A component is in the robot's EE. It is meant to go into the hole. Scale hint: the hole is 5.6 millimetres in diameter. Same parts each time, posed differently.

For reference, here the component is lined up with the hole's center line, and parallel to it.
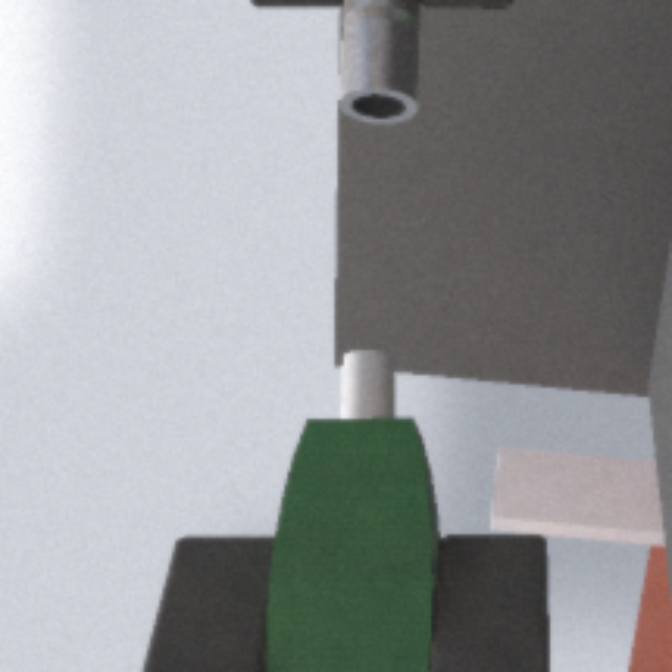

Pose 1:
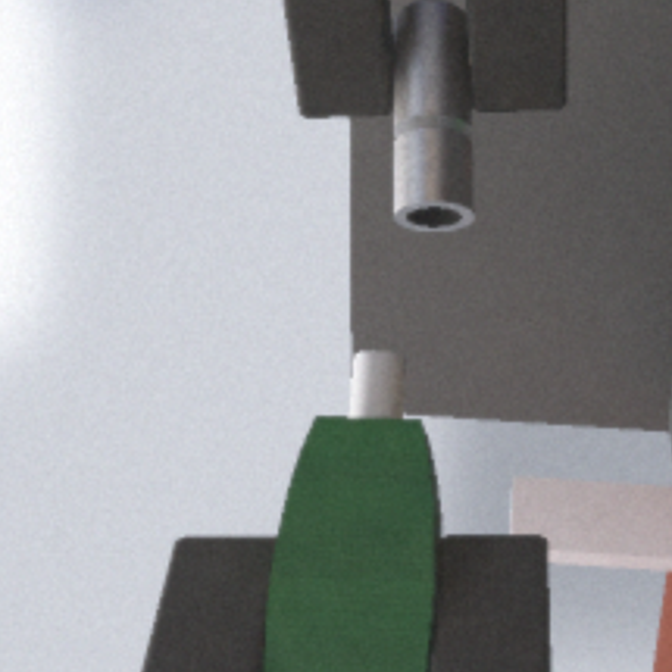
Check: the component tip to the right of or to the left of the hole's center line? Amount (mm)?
5 mm left

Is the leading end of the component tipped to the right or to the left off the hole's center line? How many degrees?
4° right

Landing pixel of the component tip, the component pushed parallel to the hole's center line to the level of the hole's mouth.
(381, 219)

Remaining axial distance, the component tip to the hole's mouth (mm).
14 mm

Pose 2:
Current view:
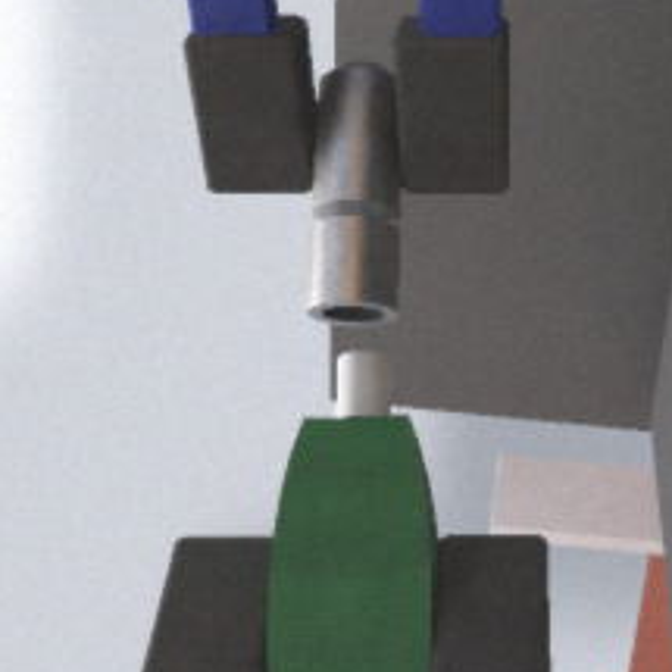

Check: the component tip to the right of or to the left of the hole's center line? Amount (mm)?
1 mm right

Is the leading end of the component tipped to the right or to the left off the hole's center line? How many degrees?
1° left

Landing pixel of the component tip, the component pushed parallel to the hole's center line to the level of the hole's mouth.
(364, 341)

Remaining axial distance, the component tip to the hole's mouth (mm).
2 mm

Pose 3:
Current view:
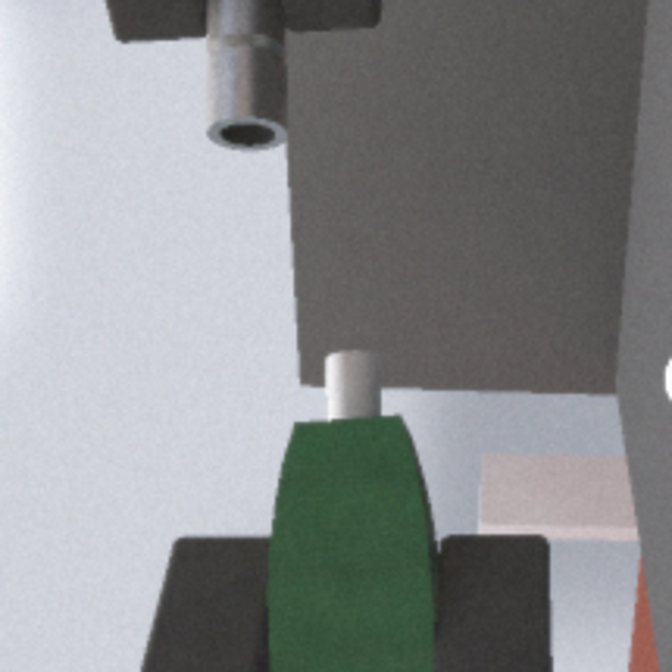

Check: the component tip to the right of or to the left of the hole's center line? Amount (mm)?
10 mm right

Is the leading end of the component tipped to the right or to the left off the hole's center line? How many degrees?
0°

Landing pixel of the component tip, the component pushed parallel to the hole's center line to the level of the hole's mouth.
(345, 126)

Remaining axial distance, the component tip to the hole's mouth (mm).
24 mm

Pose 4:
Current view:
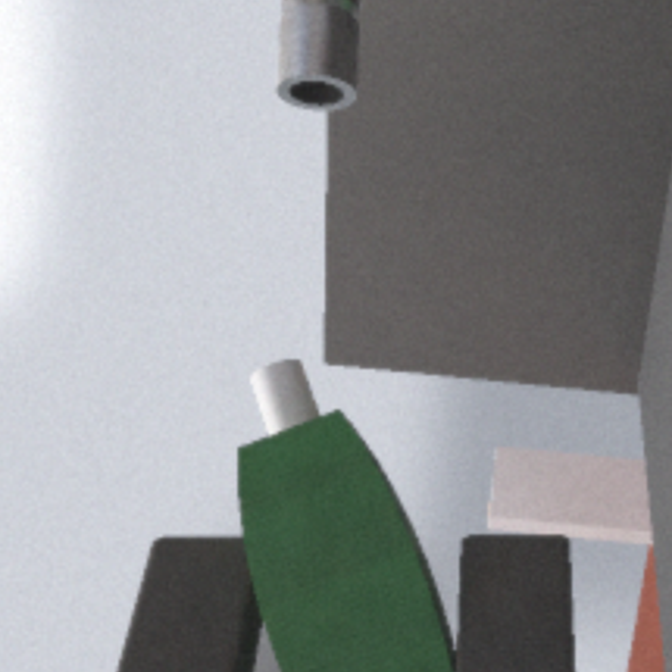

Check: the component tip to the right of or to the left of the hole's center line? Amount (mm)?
3 mm left

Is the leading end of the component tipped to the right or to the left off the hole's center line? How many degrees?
21° left

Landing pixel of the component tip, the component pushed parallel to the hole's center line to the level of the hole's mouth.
(291, 95)

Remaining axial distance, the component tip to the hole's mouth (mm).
29 mm

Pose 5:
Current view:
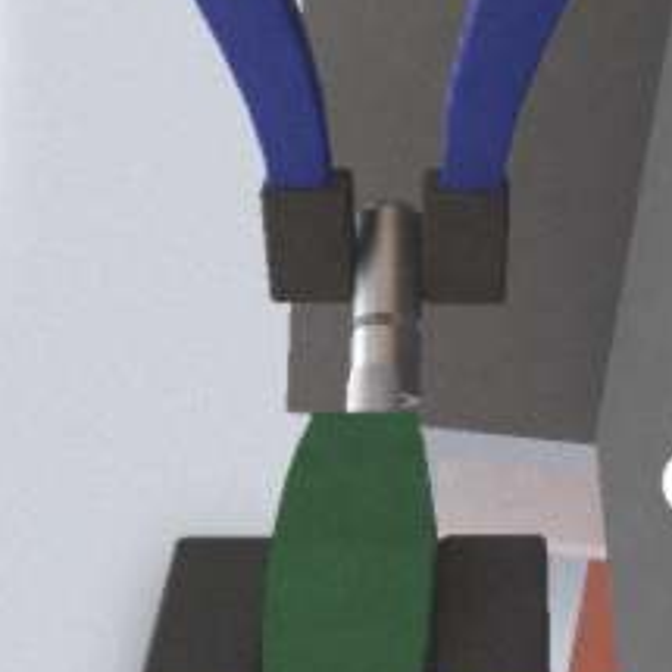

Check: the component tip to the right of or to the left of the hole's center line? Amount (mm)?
1 mm left

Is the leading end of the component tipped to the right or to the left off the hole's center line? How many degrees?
2° right

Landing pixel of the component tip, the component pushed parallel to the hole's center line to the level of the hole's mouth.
(375, 366)

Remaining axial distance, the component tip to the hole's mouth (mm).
1 mm

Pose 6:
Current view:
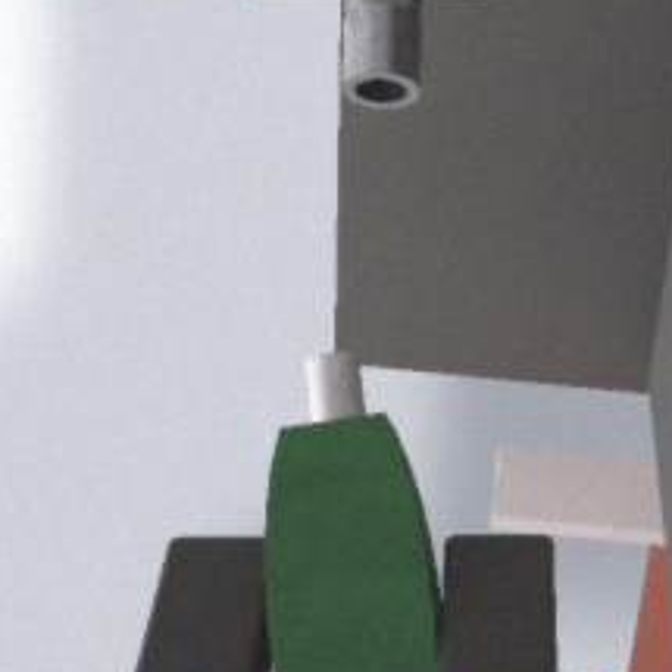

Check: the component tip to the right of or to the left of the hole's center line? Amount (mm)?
4 mm left

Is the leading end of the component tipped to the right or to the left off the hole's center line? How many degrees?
8° left

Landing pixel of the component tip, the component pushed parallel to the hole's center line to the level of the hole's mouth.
(344, 88)

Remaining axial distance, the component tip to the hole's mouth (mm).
29 mm

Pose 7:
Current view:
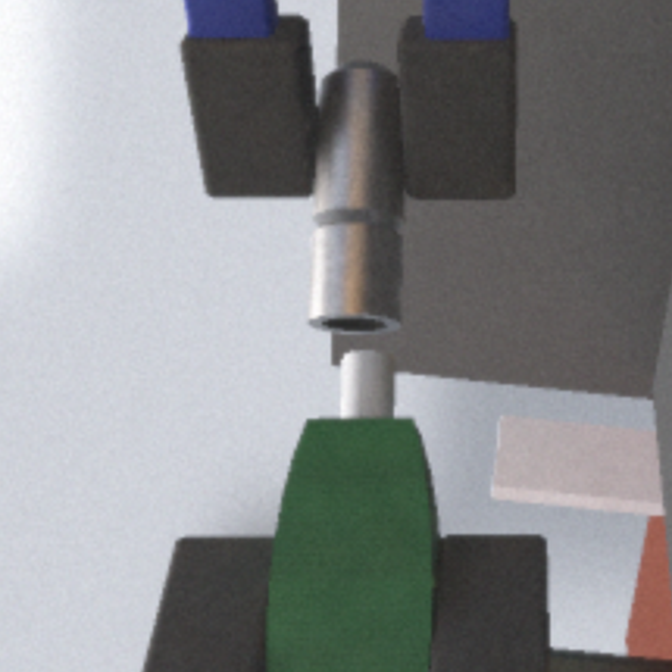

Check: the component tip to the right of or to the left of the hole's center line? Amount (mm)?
1 mm right

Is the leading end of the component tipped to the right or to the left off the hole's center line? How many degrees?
0°

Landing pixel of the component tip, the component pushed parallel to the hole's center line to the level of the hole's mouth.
(369, 350)

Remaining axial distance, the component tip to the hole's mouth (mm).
1 mm
